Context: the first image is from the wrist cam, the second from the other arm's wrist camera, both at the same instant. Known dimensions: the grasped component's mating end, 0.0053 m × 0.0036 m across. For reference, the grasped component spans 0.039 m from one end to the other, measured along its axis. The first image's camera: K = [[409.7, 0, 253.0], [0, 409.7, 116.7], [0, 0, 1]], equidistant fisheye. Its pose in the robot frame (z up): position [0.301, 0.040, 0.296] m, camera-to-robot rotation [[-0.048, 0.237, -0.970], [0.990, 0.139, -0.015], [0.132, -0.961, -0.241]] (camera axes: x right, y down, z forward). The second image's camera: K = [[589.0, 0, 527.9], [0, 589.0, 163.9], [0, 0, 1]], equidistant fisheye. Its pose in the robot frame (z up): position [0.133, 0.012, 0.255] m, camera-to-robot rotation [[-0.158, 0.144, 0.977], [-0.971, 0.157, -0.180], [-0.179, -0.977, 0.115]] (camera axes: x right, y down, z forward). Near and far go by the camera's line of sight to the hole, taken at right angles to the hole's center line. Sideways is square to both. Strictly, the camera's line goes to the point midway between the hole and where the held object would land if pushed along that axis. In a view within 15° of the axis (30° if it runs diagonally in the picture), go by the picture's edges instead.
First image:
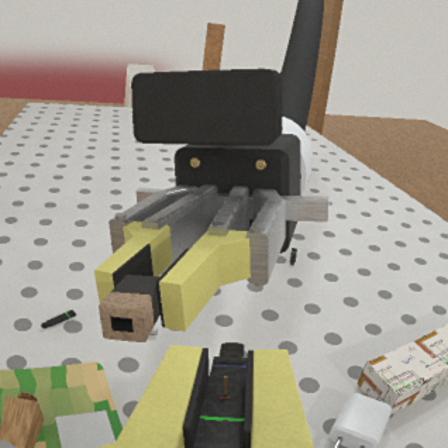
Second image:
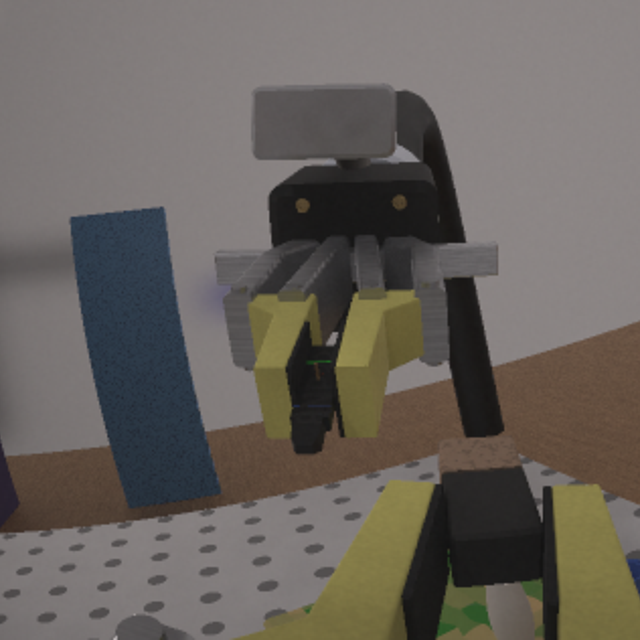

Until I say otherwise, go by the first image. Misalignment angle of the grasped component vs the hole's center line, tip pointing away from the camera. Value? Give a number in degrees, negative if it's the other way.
+2.0

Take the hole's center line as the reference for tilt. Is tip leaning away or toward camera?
away

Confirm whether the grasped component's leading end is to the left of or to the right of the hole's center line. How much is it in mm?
27.2 mm right
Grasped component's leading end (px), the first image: [233, 346]
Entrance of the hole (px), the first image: [121, 324]
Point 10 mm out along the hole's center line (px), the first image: [109, 342]
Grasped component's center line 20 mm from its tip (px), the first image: [227, 393]
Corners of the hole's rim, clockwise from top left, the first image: [110, 316], [131, 318], [133, 332], [112, 330]
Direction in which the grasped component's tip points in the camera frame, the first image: [0.02, 0.06, 1.00]
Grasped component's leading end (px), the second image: [304, 450]
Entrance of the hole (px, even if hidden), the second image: [475, 462]
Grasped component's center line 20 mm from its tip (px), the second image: [318, 392]
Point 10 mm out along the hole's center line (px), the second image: [468, 430]
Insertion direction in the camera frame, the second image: [0.20, 0.12, -0.97]
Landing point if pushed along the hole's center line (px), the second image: [299, 470]
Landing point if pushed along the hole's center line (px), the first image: [234, 334]

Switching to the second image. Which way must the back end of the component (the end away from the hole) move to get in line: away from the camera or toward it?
Away from the camera
